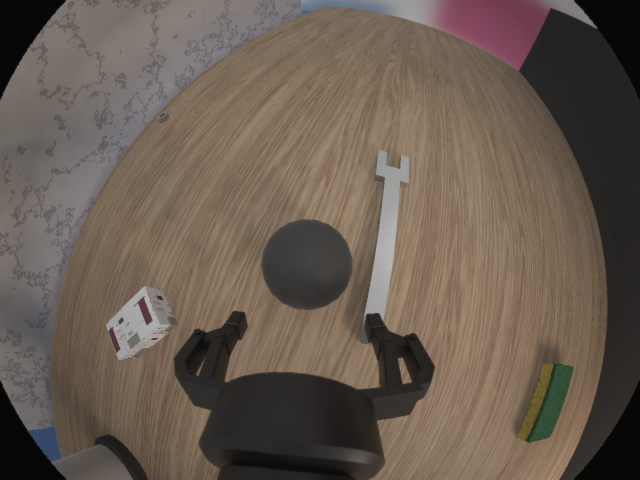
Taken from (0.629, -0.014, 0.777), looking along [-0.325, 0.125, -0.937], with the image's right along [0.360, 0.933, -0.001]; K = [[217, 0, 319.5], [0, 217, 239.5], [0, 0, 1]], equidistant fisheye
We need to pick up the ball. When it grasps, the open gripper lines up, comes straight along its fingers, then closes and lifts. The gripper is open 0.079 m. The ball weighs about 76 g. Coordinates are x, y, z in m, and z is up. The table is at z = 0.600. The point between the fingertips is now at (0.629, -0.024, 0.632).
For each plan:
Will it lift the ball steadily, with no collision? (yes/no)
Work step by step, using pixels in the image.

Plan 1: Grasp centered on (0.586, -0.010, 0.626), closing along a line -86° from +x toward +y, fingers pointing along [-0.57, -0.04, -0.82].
Open fingertips: (253, 280) and (351, 237)
Their height above the table: 0.026 m
Way in: clear.
The fingers overlap it by 0.039 m from their tips.
Width at the pads: 0.062 m
Once gripped, the pads press on it head-on.
Weight: about 76 g
Center of mass: (307, 264)
The pads can hold that.
Answer: yes
